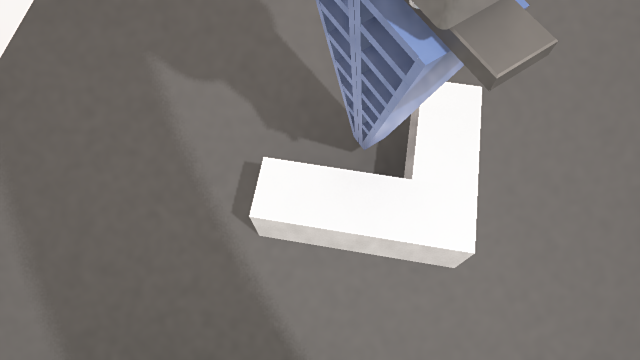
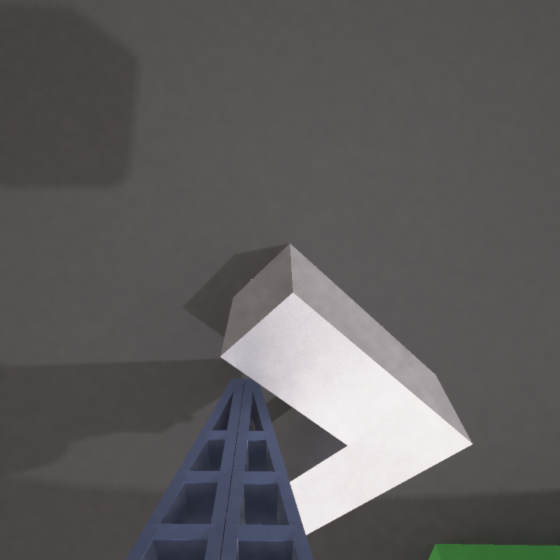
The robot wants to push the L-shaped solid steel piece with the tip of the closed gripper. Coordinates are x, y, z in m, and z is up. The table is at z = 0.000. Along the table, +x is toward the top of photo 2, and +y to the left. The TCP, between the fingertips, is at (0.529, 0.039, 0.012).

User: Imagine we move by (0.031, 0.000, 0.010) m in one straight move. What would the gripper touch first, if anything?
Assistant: The L-shaped solid steel piece
